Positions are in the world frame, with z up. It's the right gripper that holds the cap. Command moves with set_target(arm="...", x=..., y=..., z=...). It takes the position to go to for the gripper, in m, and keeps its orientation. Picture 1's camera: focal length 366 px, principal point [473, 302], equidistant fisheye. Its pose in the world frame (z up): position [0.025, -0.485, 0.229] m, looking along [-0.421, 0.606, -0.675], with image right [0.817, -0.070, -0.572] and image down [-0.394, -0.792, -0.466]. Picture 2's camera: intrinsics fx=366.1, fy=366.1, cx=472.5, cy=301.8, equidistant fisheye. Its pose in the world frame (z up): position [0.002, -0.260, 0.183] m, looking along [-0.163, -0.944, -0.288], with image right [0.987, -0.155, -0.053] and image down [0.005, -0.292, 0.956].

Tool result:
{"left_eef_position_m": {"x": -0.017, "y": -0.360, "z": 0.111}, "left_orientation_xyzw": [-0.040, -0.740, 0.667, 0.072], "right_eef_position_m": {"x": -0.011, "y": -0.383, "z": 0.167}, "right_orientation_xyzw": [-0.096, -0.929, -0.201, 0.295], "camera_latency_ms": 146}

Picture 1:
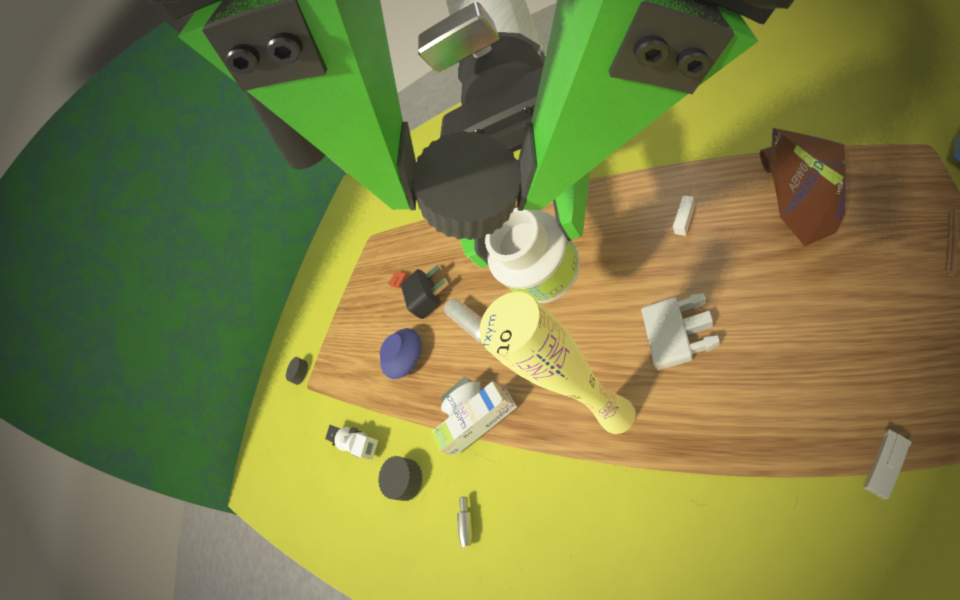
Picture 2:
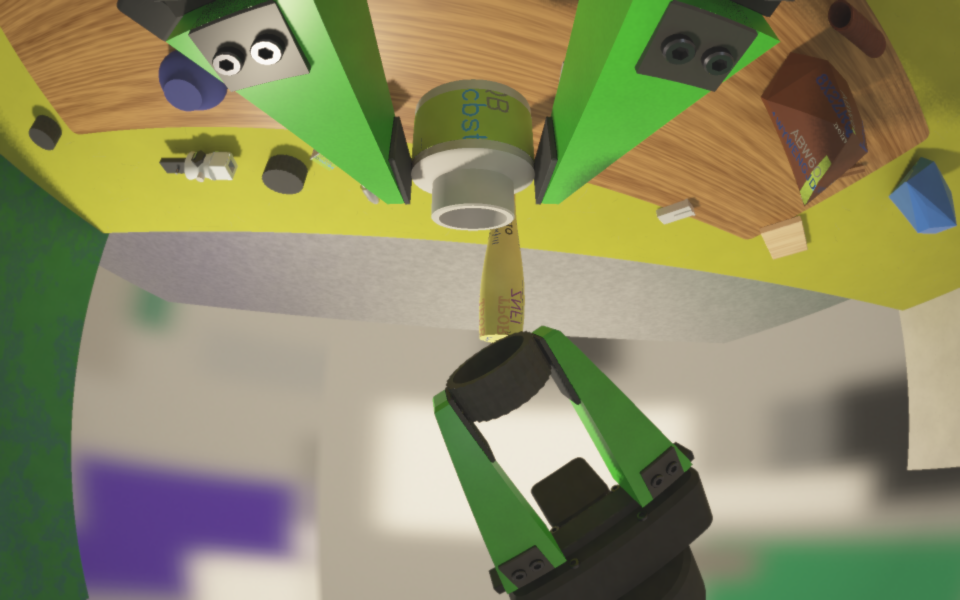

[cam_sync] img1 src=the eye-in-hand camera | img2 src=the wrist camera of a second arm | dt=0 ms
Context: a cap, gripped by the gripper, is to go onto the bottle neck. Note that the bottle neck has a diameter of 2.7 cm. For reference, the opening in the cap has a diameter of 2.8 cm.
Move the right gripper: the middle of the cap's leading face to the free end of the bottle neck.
set_target(arm="right", x=-0.015, y=-0.363, z=0.125)
